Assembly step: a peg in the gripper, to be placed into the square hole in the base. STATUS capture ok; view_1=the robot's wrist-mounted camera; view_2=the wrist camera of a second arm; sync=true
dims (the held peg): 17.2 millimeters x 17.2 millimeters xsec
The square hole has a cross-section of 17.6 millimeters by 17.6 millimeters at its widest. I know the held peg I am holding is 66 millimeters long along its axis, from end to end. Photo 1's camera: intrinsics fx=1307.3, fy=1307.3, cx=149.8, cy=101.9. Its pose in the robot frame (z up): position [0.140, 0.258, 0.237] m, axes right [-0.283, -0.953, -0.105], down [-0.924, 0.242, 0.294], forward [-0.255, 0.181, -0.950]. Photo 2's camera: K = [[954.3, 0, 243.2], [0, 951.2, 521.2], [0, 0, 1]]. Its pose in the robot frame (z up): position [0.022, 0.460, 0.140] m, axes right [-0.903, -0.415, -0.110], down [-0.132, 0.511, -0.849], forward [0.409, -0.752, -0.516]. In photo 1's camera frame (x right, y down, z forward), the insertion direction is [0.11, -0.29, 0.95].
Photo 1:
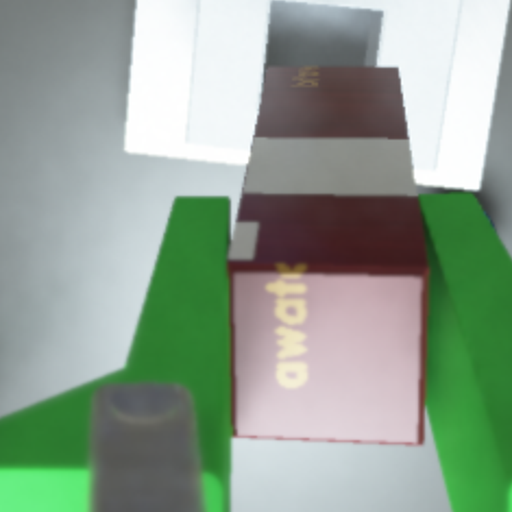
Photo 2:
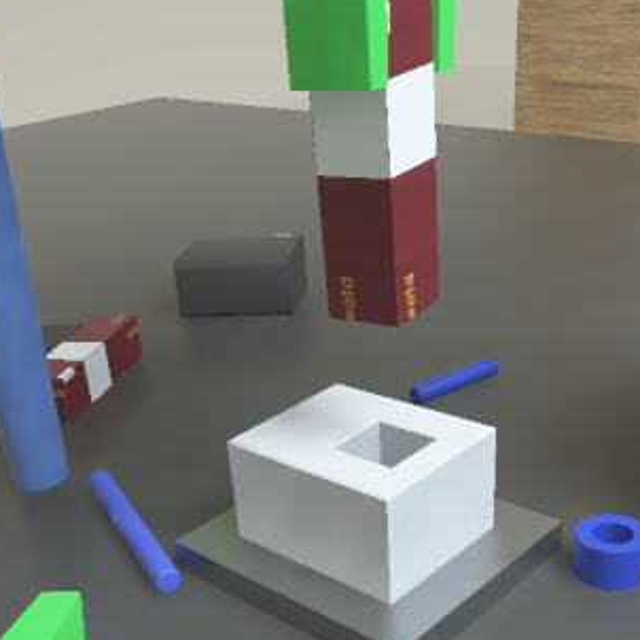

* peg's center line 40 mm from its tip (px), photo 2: (373, 116)
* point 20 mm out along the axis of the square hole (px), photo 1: (323, 96)
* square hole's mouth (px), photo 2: (384, 442)
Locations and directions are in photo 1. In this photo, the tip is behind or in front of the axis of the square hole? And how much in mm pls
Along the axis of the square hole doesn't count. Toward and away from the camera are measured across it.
behind, 0.7 mm
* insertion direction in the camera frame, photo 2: [0.11, 0.85, 0.52]
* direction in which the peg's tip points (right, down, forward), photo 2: [0.13, 0.83, 0.54]
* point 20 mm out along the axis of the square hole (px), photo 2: (381, 362)
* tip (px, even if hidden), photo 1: (332, 126)
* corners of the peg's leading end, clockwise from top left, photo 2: (333, 318), (373, 293), (435, 301), (397, 328)
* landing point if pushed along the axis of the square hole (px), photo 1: (326, 63)
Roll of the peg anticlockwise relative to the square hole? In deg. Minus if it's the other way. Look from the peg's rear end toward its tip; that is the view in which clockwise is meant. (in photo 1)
6.7
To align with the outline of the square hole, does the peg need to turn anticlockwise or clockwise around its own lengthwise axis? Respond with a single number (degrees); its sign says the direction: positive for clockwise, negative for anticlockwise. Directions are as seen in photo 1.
6.7
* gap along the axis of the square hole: 32.0 mm
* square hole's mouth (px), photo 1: (320, 59)
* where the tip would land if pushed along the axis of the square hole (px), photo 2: (389, 441)
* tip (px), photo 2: (384, 310)
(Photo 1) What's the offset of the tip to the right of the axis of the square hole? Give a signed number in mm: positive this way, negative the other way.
0.9
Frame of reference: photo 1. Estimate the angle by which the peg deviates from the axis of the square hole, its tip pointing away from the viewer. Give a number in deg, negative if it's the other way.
0.3
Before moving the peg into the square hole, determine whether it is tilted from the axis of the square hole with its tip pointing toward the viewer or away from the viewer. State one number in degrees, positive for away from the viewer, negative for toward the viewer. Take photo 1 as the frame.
0.3
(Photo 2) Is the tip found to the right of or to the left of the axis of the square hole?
right
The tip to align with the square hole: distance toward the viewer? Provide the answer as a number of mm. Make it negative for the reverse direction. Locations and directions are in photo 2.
0.5
